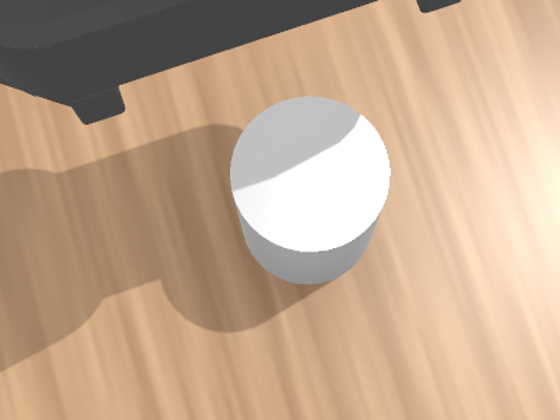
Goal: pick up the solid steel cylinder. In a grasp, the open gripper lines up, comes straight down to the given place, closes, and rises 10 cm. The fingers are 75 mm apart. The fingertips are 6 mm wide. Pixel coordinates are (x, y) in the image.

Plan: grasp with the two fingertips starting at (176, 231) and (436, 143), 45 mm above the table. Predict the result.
It's held firmly, and lifts cleanly.
